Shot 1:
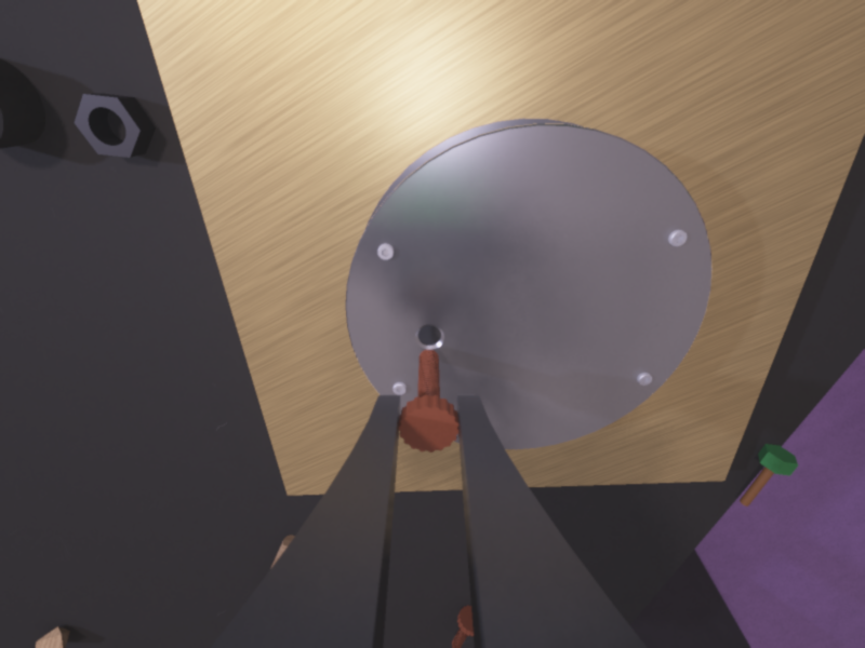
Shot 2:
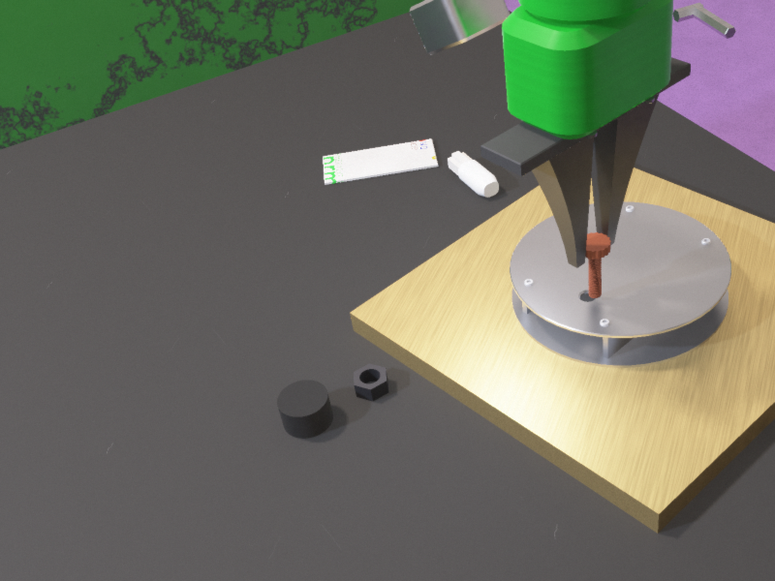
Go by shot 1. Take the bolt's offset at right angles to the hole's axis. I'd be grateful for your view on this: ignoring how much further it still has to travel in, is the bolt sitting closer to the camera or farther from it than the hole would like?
farther
